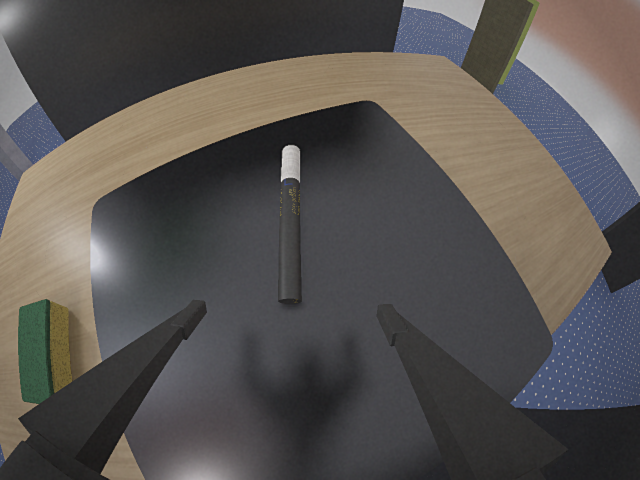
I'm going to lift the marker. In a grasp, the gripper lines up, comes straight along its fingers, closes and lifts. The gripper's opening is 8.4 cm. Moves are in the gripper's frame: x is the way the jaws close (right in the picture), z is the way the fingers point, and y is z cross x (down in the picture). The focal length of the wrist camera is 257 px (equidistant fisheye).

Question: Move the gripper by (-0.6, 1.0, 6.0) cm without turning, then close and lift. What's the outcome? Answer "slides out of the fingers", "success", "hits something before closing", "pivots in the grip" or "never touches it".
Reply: success
